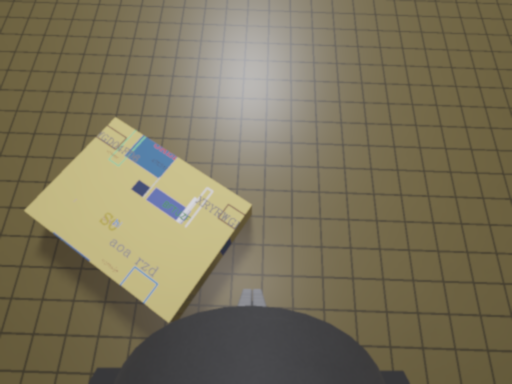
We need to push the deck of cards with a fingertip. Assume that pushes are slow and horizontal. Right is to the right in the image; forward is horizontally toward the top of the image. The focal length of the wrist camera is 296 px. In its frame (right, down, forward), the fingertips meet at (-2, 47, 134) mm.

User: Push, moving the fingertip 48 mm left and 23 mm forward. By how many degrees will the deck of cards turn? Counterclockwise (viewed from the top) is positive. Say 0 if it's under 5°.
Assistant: -13

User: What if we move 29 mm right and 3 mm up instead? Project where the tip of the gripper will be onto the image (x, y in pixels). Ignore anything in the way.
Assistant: (318, 296)
